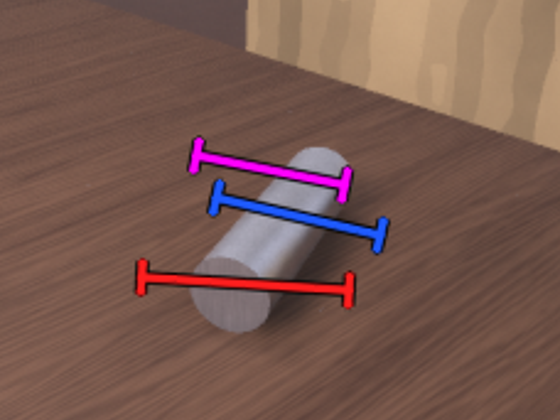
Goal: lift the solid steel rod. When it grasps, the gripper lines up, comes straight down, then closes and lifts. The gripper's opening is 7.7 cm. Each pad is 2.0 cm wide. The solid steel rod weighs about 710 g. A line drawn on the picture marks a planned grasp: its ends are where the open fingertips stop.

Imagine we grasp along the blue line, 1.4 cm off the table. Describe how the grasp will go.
It's held firmly, and lifts cleanly.
